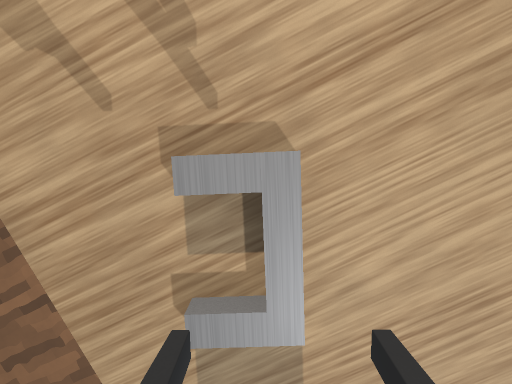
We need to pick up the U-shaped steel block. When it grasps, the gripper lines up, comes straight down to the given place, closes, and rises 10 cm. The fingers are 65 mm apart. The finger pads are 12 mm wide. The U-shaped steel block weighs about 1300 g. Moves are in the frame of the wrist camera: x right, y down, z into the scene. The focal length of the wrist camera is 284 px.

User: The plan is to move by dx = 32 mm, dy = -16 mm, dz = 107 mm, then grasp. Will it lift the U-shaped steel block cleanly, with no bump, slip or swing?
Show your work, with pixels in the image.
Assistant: Open fingertips: (267, 245) and (356, 244)
Their height above the table: 8 mm
Way in: a finger hits the U-shaped steel block at (264, 260).
Answer: No.
